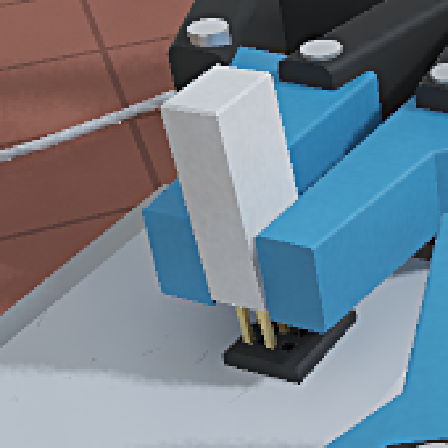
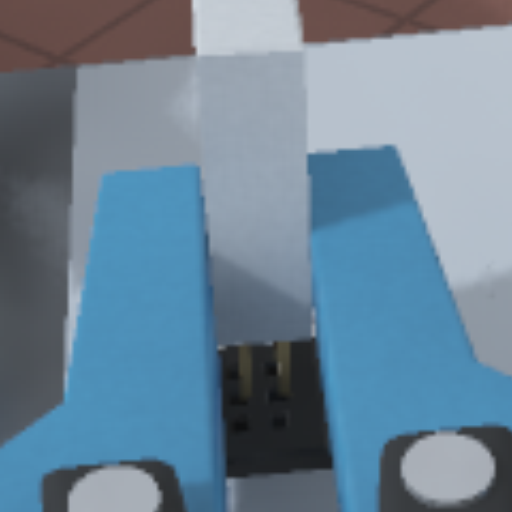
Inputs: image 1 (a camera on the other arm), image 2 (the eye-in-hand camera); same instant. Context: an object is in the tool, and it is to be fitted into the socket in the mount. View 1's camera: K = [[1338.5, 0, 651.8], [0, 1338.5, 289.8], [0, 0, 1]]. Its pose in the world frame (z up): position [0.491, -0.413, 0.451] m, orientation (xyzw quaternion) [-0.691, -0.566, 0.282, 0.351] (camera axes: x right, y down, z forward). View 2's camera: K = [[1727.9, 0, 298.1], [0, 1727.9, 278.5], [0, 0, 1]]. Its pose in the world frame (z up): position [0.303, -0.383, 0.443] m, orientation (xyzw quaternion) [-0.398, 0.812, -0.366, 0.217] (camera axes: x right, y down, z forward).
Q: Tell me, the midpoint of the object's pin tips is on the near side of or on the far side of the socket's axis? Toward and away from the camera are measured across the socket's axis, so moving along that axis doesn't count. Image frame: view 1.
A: near side

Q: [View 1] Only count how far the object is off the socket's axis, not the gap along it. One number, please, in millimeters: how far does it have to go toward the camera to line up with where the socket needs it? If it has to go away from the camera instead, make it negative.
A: -0.9 mm

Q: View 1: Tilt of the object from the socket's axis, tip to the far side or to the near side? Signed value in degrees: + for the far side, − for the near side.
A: -1

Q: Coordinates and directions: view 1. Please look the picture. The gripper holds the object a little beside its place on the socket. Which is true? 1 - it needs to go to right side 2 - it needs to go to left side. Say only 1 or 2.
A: 1

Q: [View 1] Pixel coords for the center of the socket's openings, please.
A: (289, 328)

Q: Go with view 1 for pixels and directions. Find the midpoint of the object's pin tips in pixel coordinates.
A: (274, 328)

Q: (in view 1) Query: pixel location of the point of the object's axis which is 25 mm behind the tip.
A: (222, 113)

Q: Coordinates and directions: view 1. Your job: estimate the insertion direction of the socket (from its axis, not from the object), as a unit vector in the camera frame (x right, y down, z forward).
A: [-0.01, 0.80, 0.59]

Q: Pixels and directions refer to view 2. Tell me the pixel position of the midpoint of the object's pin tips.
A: (263, 366)

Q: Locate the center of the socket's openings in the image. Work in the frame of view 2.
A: (257, 396)

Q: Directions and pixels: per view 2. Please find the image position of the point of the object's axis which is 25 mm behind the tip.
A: (248, 49)

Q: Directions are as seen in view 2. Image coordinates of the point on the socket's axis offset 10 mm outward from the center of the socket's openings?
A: (245, 281)

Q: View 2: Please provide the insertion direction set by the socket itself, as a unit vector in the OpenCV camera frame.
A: [0.06, 0.77, 0.64]

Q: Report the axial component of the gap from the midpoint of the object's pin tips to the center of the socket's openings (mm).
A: 1.1 mm

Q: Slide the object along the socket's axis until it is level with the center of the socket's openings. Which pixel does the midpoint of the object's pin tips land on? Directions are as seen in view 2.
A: (264, 378)

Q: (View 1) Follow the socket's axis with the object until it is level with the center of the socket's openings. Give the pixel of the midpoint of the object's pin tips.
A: (276, 337)
